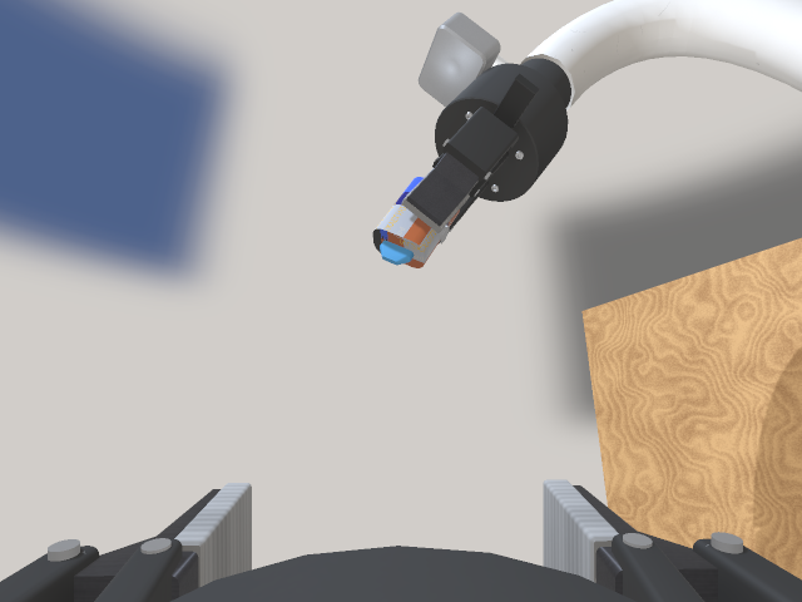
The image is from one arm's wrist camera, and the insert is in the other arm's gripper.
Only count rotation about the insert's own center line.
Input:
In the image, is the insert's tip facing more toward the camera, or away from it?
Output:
toward
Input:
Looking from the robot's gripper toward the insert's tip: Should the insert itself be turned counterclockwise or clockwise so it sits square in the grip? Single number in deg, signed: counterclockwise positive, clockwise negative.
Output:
+20
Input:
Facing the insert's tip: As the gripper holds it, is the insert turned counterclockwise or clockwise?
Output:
counterclockwise
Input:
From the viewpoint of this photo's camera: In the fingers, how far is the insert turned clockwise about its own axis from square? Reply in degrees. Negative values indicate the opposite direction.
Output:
-20
